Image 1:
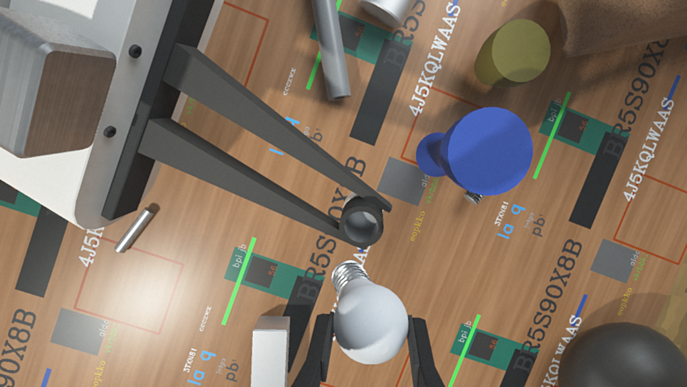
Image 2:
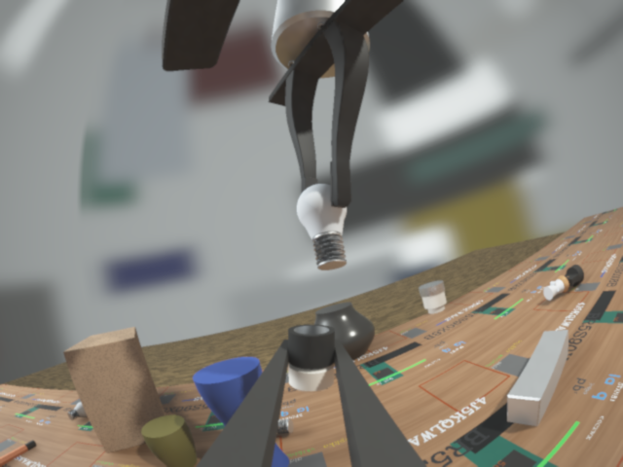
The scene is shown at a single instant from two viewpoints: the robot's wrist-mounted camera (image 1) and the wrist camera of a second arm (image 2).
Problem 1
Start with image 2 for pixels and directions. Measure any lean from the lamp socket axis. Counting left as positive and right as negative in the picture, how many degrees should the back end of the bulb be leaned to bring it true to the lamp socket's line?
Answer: -9°

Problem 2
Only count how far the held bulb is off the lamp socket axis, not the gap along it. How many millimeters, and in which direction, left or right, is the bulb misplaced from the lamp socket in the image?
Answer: 7.9 mm, right

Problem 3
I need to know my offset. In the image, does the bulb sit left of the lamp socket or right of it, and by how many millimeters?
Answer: Right of it, 7.9 mm

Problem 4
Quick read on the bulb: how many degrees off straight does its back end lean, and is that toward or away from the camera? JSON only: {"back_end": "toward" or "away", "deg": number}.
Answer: {"back_end": "away", "deg": 17}

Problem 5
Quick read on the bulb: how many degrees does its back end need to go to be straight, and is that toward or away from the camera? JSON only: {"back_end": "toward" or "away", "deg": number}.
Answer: {"back_end": "toward", "deg": 17}
